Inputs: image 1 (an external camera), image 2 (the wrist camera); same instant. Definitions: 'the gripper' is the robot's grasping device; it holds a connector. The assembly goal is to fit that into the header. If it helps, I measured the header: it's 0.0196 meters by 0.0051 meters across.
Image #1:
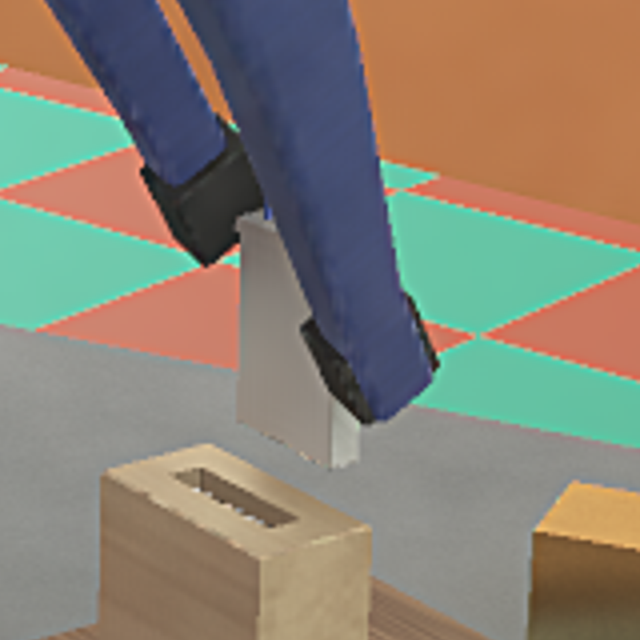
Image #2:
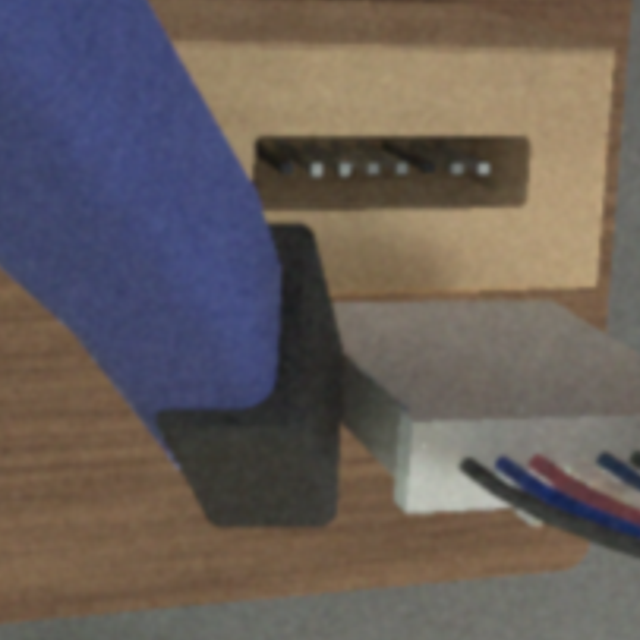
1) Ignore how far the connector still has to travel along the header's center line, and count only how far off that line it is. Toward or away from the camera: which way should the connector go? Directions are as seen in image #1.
Toward the camera

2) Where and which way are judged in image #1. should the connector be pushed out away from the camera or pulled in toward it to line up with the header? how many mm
pulled in toward the camera, 6.8 mm

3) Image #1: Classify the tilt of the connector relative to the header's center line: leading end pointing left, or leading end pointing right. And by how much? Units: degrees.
0°

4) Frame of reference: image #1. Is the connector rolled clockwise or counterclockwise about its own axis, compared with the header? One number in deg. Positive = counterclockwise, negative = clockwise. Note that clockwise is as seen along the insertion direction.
-2

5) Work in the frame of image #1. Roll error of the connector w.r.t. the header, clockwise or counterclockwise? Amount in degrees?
Clockwise, 2°

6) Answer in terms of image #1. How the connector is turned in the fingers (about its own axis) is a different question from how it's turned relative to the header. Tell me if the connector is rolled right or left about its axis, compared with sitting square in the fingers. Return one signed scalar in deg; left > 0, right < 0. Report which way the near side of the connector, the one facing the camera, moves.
6
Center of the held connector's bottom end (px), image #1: [295, 441]
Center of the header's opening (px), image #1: [234, 497]
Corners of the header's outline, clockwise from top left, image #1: [168, 475], [200, 466], [302, 519], [268, 528]
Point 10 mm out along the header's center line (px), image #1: [236, 420]
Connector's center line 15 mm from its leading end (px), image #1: [299, 326]
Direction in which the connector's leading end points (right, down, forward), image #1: [0.01, 0.95, 0.30]
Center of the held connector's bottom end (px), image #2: [421, 333]
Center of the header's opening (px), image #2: [395, 172]
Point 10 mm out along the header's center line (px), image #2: [446, 202]
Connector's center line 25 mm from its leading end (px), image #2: [573, 449]
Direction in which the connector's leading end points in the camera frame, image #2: [-0.39, -0.28, 0.88]
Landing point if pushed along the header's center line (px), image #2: [397, 315]
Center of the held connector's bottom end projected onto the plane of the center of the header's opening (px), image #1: [294, 478]

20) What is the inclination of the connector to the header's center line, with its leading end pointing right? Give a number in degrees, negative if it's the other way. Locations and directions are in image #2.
0
